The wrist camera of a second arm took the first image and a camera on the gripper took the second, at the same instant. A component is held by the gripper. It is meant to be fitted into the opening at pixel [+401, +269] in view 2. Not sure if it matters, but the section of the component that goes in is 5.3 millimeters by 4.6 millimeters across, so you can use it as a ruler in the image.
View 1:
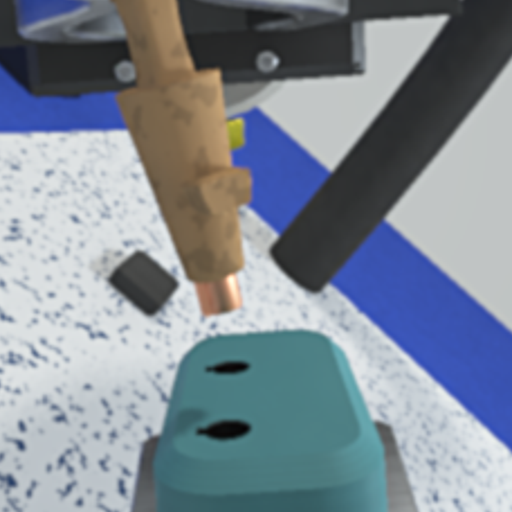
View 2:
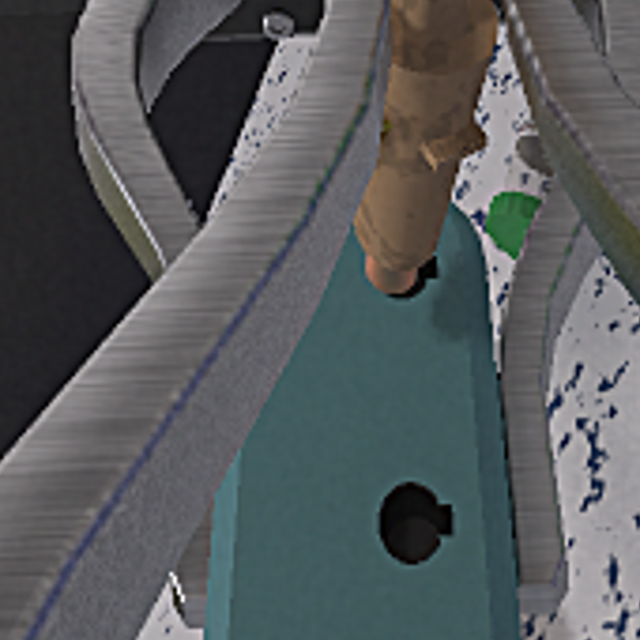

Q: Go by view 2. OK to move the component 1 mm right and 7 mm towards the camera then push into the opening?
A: Not yet. That move goes the wrong way. Swing the component's back end 10° left and 6° towards the camera, pivoting on its tip. Twist it 31° clockwise, as seen from its back end. Move the component 1 mm right and 7 mm away from the camera. Then slide it straight in.
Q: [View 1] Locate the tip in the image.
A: [225, 307]
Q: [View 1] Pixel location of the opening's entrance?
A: [227, 429]
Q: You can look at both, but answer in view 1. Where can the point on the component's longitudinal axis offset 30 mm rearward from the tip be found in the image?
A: [163, 68]
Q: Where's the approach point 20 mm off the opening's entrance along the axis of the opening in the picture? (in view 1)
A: [215, 253]
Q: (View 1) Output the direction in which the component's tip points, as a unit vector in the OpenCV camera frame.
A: [0.24, 0.96, 0.14]
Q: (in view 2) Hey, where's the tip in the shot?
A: [391, 270]
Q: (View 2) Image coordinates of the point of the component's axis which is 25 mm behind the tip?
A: [418, 42]
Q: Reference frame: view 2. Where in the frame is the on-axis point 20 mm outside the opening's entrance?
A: [386, 127]
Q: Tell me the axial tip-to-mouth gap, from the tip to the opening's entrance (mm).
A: 12 mm
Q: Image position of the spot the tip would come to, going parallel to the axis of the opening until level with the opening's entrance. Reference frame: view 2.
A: [400, 354]
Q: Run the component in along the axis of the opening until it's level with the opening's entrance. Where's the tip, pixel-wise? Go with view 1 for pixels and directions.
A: [231, 403]
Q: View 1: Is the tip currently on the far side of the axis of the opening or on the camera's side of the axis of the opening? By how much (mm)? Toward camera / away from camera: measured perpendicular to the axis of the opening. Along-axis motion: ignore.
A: far side, 7 mm
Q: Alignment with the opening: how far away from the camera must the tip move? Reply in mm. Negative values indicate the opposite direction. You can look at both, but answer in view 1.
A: -7
